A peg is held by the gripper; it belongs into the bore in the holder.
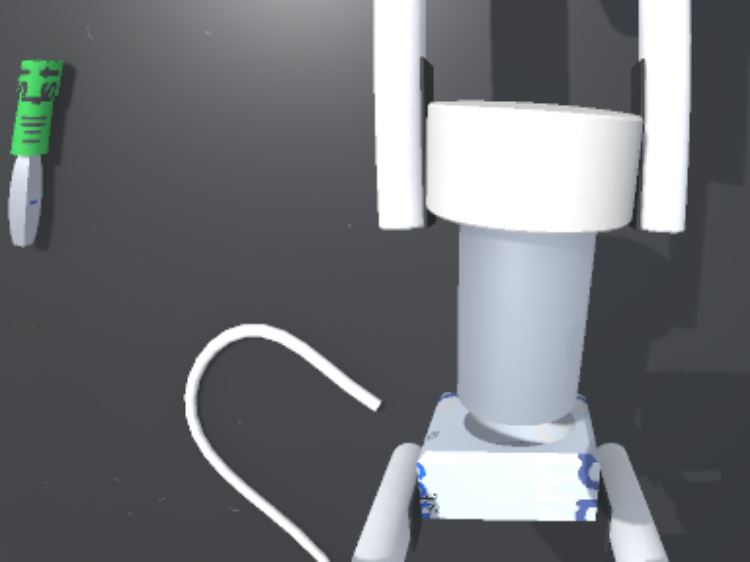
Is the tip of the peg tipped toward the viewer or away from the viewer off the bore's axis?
Away
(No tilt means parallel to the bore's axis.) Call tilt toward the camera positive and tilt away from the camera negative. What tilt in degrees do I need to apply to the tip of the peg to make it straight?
+8°
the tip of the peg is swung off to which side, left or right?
left
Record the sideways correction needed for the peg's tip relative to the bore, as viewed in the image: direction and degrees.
Right, 3°
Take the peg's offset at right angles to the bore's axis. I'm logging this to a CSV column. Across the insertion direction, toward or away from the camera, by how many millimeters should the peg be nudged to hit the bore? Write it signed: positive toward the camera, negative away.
-12.5
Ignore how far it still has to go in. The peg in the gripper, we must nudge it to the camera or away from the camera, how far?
Away from the camera, 12.5 mm.
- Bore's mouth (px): (519, 420)
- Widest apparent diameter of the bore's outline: 111 px
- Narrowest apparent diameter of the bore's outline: 48 px
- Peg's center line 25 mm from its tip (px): (524, 279)
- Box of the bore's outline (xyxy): [463, 398, 575, 446]
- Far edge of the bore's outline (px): (519, 397)
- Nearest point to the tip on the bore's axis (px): (519, 371)
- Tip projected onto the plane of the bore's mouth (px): (516, 445)
